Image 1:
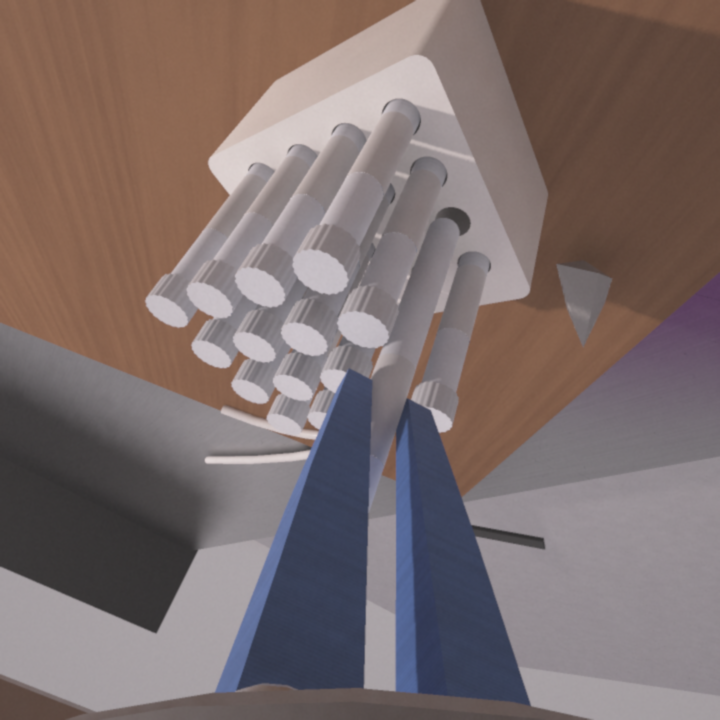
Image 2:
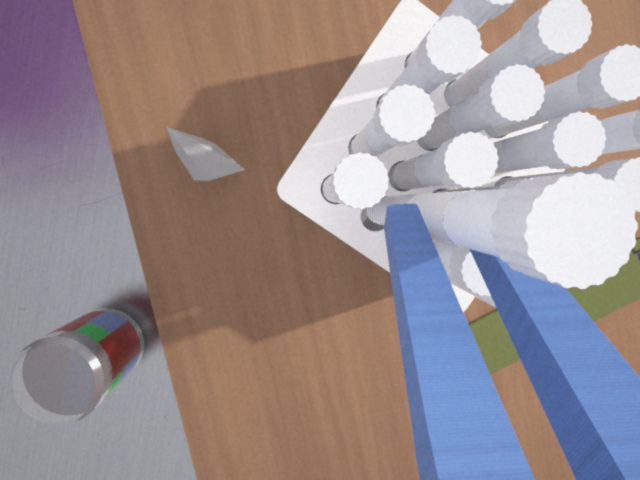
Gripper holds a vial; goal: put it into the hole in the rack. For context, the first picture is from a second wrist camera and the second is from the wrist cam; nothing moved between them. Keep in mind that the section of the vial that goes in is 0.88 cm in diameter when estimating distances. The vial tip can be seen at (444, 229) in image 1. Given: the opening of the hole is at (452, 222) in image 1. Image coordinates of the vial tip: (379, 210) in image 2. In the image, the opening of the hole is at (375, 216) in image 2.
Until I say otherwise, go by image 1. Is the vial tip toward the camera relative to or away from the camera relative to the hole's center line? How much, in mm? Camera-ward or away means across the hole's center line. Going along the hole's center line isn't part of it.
away, 1.8 mm
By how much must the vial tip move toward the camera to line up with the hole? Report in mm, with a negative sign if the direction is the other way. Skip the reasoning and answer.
1.8
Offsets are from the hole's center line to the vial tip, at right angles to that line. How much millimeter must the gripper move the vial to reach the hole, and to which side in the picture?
1.4 mm to the right
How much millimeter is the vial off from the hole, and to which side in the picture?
1.4 mm to the left
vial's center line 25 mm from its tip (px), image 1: (422, 291)
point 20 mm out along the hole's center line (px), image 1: (436, 270)
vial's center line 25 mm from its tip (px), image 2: (397, 211)
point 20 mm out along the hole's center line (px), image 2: (388, 218)
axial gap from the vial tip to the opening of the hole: 1.8 mm
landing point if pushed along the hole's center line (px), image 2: (378, 209)
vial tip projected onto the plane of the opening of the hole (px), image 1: (446, 225)
